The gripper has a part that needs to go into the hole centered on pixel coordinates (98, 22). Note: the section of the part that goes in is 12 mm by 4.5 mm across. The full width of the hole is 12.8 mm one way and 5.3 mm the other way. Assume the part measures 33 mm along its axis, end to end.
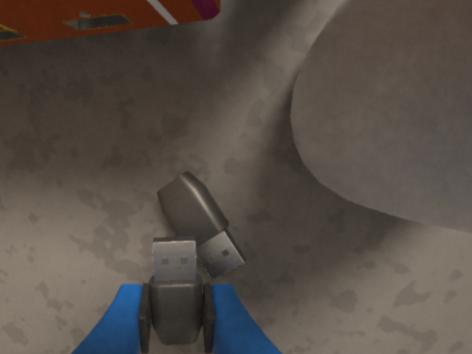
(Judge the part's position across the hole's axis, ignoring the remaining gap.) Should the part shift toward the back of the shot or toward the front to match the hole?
Toward the front
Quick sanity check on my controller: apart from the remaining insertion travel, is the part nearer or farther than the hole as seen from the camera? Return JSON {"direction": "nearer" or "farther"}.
{"direction": "farther"}
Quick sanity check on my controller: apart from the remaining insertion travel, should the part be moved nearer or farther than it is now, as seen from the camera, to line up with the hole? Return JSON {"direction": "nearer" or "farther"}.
{"direction": "nearer"}
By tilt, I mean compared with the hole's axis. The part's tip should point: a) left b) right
b
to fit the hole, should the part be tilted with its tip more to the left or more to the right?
right
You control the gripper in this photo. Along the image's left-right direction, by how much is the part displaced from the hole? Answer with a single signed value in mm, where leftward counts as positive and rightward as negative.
-16 mm
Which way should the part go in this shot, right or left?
It should go left.
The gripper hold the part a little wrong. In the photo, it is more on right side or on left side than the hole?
Right side
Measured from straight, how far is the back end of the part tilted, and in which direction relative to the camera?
2°, away from the camera
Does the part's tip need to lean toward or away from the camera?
It needs to lean away from the camera.
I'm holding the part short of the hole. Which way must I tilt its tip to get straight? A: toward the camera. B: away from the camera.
B
